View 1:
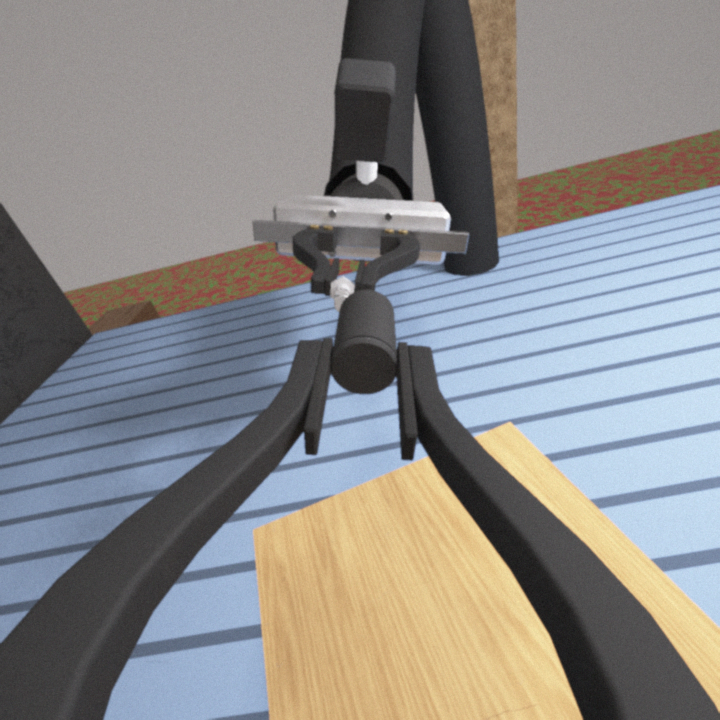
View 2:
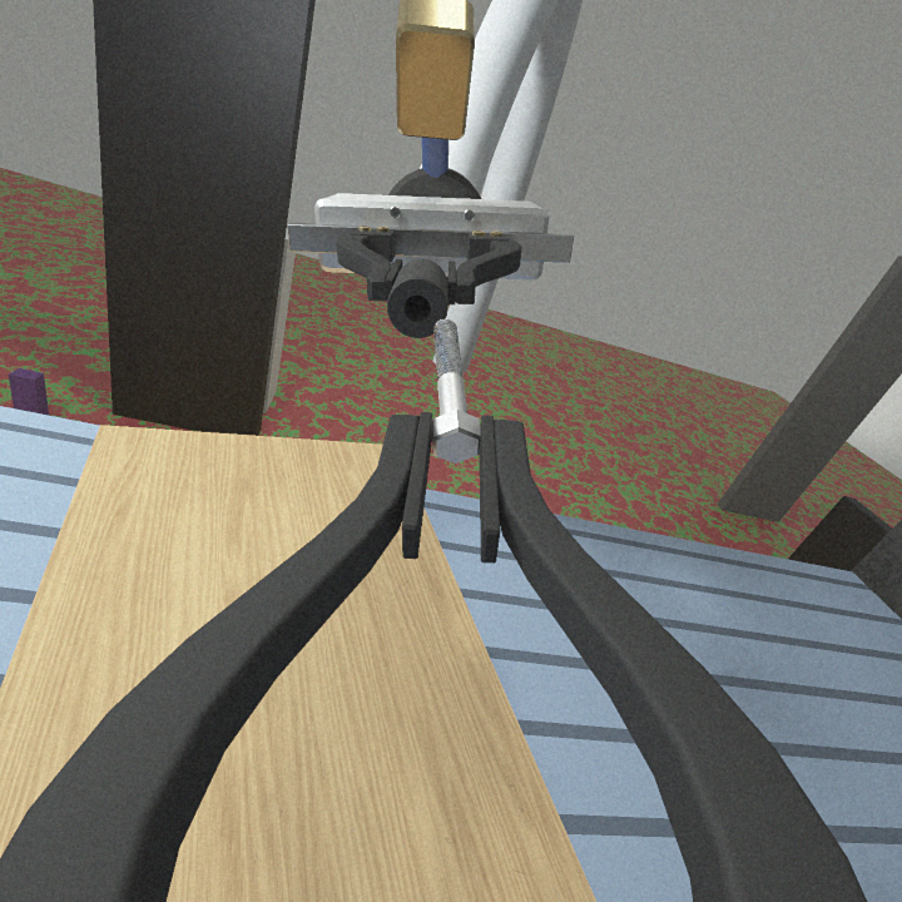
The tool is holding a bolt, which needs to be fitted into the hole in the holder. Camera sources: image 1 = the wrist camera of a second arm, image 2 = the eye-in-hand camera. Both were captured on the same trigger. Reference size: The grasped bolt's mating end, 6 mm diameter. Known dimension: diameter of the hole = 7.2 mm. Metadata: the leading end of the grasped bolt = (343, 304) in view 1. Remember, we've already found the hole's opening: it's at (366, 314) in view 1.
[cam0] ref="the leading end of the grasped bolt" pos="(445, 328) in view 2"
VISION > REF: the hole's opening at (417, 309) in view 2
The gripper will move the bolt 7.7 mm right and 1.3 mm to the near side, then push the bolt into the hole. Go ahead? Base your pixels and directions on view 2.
Not yet. That move goes the wrong way. Swing the bolt's rear end 6° left and 17° to the near side, pivoting on its tip. Shift the bolt 7.7 mm left and 1.3 mm to the near side. Then slide it straight in.
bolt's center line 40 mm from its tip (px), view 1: (342, 289)
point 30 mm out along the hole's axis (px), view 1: (368, 274)
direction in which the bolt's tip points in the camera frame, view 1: [0.05, 0.29, -0.96]
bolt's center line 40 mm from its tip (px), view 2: (457, 447)
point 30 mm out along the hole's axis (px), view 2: (409, 346)
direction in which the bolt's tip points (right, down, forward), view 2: [-0.07, -0.75, 0.66]
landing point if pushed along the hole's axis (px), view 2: (445, 317)
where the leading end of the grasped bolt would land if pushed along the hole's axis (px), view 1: (340, 319)
